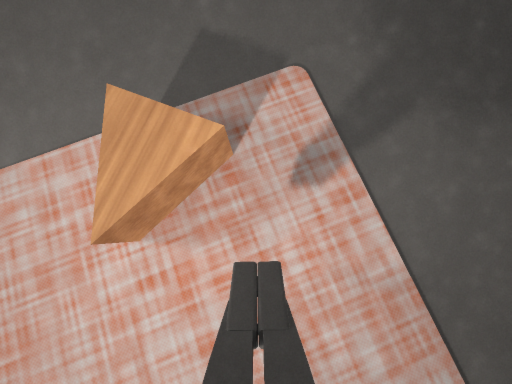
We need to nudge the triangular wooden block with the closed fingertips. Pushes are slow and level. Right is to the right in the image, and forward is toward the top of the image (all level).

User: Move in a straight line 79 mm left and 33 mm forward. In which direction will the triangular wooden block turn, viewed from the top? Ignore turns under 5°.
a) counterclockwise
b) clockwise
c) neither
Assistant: b
